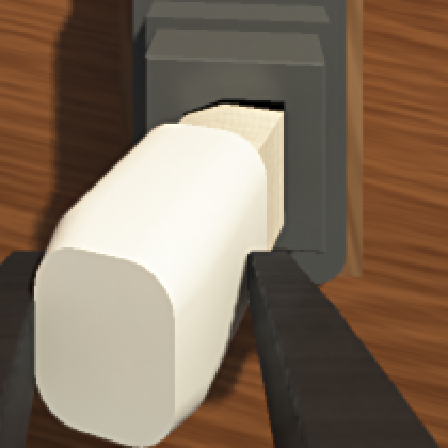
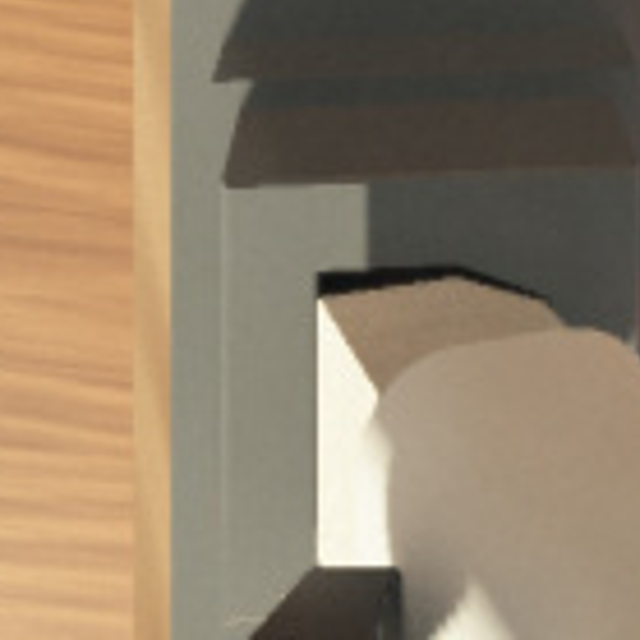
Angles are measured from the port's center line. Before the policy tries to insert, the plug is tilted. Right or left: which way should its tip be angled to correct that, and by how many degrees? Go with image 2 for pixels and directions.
Right, 14.6 degrees
